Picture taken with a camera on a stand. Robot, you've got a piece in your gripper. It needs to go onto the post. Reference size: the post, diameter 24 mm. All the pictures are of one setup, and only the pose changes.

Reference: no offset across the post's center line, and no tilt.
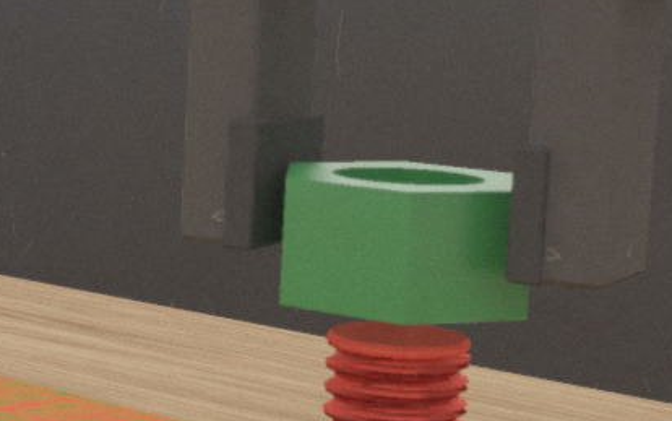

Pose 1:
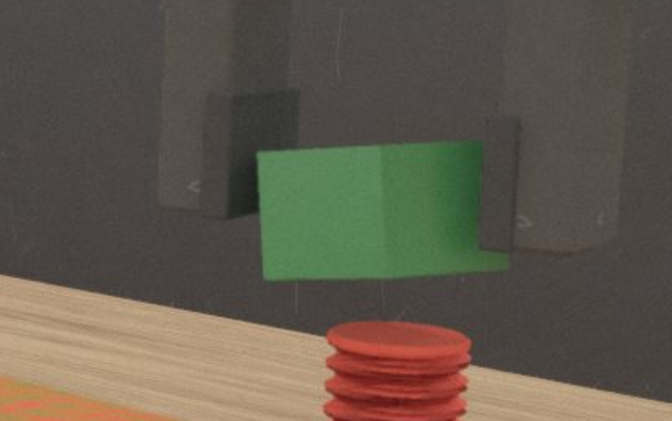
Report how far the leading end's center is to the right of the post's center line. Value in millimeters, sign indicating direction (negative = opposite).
-2.9
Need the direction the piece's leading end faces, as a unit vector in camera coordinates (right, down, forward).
[0.05, 1.00, 0.02]

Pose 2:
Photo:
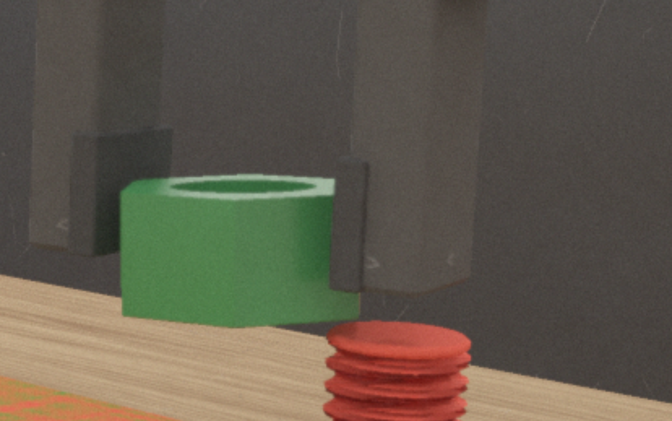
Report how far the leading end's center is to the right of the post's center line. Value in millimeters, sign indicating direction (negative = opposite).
-25.6
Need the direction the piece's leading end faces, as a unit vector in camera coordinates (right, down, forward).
[0.01, 0.99, 0.10]

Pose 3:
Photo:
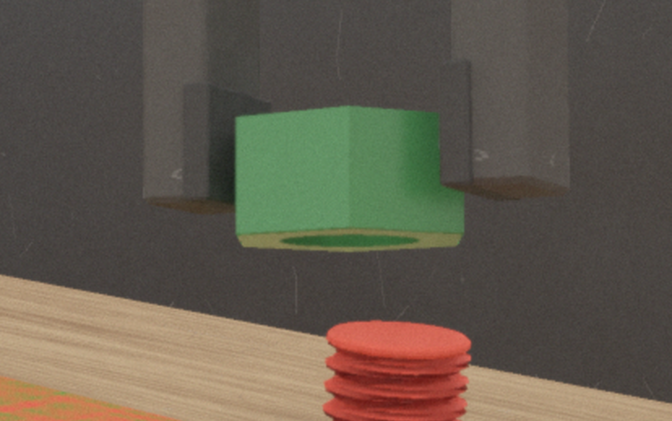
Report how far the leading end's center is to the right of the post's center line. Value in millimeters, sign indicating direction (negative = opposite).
-9.2
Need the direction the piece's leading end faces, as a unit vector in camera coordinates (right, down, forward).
[-0.01, 0.99, -0.10]
